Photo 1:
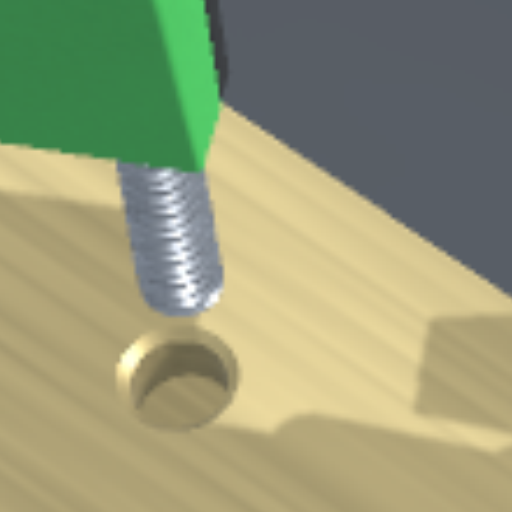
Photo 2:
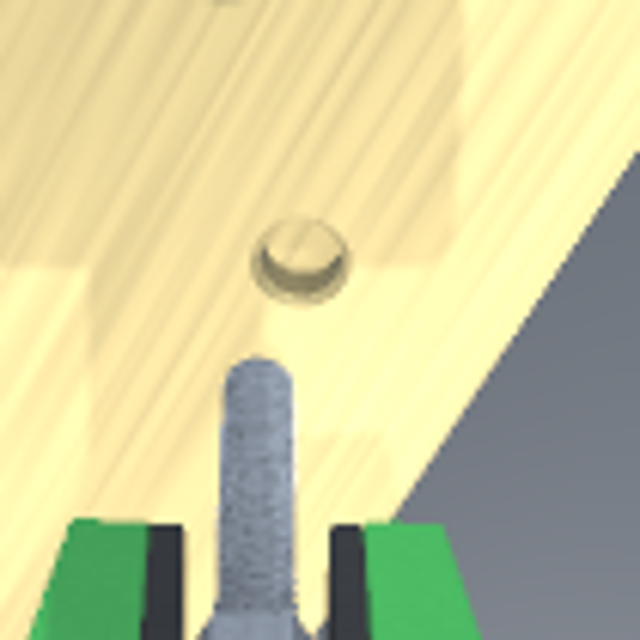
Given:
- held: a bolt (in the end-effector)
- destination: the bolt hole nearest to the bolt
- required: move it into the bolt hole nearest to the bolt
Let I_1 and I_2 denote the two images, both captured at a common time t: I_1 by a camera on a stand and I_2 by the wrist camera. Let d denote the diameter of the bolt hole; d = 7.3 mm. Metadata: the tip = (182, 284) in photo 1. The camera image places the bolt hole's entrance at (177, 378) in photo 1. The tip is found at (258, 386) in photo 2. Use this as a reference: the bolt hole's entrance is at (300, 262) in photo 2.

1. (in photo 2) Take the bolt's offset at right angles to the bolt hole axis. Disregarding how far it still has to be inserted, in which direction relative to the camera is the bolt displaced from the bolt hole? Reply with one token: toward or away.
away
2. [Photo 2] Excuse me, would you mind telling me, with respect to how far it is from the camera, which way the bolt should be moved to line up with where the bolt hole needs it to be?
Nearer the camera
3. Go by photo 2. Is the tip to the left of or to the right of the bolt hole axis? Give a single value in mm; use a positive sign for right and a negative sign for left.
-2.2
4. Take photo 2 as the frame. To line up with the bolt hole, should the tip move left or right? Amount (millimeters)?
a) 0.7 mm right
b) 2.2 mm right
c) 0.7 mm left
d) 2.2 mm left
b
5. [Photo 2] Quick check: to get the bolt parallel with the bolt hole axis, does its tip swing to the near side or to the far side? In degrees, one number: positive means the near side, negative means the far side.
0
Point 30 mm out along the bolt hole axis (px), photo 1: (120, 146)
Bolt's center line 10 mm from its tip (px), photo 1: (166, 198)
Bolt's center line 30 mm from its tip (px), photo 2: (256, 588)
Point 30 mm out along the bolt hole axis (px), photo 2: (281, 426)
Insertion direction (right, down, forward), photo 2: [0.05, -0.47, 0.88]
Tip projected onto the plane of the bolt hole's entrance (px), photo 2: (271, 294)
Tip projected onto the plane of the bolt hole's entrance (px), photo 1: (213, 414)
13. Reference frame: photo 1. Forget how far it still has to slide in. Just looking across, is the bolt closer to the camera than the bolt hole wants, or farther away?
closer
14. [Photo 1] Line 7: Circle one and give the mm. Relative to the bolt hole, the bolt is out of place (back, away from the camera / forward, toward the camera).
Forward, toward the camera, 3.7 mm
